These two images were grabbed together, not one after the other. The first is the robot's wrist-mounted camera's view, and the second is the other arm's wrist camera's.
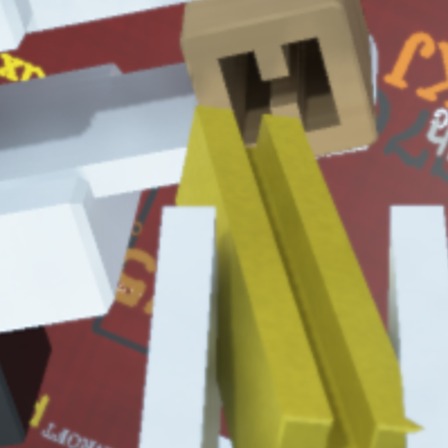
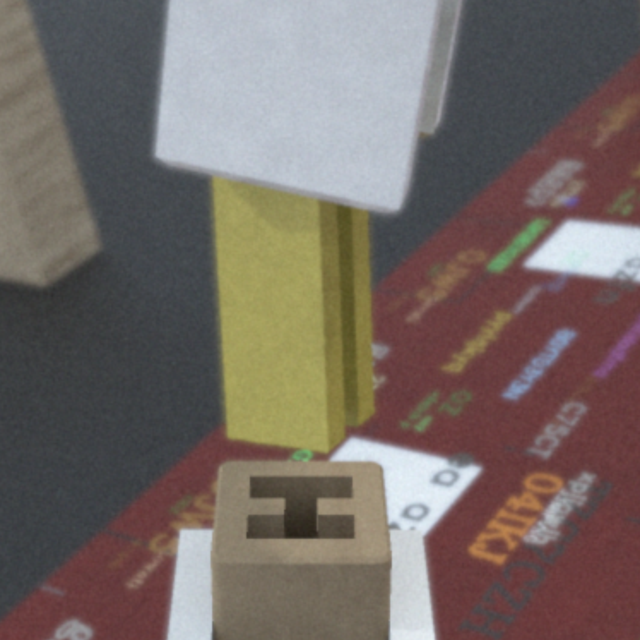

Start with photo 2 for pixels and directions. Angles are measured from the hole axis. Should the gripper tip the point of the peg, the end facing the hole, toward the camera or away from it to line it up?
Away from it

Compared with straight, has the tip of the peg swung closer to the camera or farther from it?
closer

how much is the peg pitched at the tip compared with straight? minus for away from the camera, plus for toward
+10°

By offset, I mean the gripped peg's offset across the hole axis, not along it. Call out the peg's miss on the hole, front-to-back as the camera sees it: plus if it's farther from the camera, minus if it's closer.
-4.0 mm

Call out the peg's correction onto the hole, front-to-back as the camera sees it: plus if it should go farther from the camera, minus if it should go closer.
+4.0 mm

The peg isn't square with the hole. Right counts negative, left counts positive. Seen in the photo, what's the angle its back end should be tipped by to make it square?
-2°

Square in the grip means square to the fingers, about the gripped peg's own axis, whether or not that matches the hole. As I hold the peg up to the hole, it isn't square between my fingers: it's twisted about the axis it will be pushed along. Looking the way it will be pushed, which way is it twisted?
Clockwise

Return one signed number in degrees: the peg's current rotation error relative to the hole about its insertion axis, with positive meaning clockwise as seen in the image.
26

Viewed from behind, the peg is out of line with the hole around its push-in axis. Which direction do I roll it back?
Counterclockwise
